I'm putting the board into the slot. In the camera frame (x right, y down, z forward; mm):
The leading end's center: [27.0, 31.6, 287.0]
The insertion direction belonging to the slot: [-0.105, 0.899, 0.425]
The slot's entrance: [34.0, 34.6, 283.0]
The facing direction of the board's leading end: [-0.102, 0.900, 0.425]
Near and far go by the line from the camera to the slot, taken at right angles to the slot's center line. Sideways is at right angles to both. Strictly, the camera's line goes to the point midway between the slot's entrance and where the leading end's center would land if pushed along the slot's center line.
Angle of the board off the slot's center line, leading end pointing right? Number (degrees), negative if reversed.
0
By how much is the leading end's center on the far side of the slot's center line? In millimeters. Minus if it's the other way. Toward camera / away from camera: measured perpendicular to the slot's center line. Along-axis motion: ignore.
3
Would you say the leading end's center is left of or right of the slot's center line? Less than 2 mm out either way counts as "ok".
left
